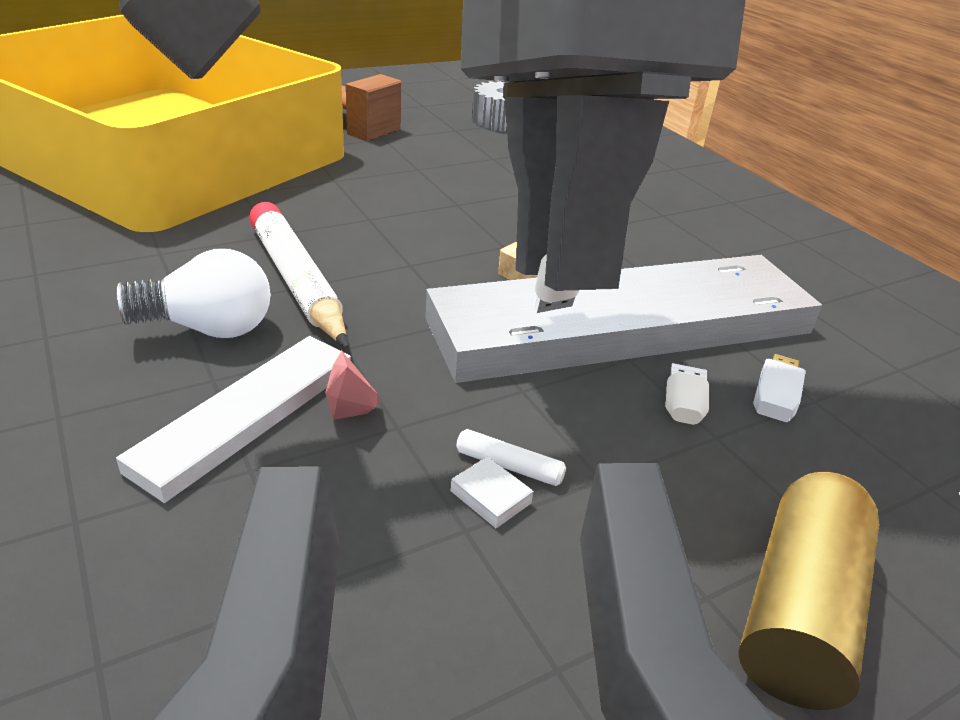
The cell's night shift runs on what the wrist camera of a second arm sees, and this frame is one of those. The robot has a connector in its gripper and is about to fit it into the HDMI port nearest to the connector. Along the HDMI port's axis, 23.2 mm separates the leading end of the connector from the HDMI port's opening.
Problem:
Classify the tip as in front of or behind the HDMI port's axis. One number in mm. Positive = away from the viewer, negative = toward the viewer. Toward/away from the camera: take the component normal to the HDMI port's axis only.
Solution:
-16
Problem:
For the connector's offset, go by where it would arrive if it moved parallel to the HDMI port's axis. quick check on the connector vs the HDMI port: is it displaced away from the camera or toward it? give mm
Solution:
toward the camera, 16 mm
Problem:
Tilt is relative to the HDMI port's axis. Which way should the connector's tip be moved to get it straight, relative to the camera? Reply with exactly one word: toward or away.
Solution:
toward
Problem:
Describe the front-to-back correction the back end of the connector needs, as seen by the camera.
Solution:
Leaning away from the camera
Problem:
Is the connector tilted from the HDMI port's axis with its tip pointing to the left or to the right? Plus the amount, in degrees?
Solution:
4.1° left
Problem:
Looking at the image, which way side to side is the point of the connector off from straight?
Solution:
Left
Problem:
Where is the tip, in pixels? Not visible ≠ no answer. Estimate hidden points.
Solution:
x=552, y=305
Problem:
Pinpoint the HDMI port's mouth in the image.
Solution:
x=525, y=330
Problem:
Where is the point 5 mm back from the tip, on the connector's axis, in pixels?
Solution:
x=554, y=297
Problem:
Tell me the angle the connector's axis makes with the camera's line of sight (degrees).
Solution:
38.3
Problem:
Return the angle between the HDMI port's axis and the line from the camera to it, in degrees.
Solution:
56.3
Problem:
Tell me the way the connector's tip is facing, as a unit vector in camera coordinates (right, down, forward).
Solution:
[-0.09, 0.54, 0.84]
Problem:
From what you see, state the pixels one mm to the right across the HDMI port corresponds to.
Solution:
2.5
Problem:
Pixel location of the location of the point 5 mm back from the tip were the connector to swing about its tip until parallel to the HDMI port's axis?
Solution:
x=554, y=293
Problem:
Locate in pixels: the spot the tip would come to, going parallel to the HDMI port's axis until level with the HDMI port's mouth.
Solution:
x=544, y=356
